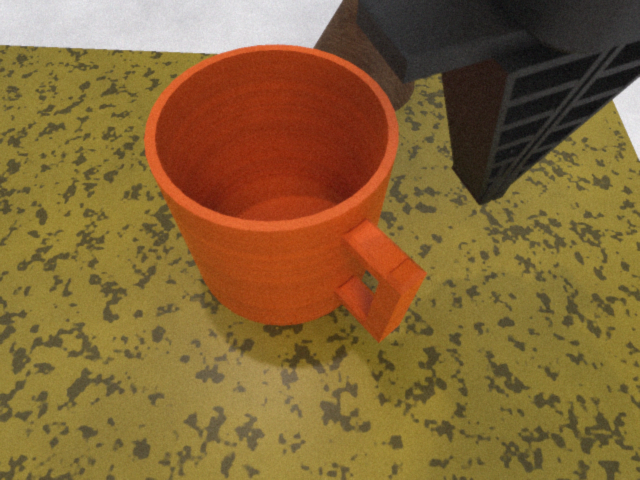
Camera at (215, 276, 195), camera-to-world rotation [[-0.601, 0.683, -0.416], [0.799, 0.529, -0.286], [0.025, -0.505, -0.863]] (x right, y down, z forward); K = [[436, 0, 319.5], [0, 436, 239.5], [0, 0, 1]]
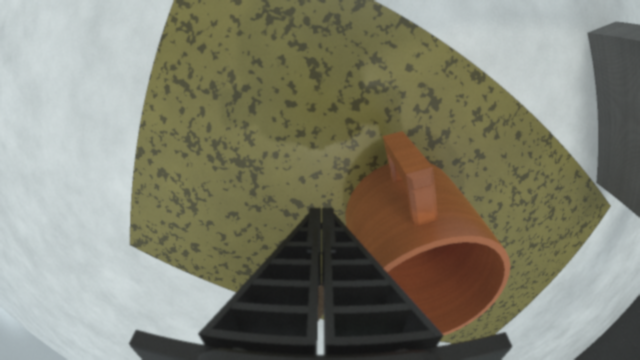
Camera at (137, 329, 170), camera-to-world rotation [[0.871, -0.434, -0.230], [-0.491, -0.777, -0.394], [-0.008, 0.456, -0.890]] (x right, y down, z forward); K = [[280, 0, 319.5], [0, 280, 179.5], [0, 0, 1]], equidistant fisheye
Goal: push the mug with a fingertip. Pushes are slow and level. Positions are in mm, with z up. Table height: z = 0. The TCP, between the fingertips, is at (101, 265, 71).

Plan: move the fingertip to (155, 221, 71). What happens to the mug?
It slides, and turns clockwise by about 35° (seen from above).

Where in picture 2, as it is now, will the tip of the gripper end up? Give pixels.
(459, 240)

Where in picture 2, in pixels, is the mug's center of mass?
(414, 236)

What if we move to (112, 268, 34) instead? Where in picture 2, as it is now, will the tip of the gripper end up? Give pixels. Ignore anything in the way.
(336, 172)

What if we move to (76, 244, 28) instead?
(303, 223)

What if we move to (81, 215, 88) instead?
(336, 326)

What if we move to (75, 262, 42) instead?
(283, 215)

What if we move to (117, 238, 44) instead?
(370, 219)

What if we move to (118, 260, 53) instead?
(357, 197)

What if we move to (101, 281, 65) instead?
(303, 189)

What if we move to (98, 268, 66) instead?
(313, 215)
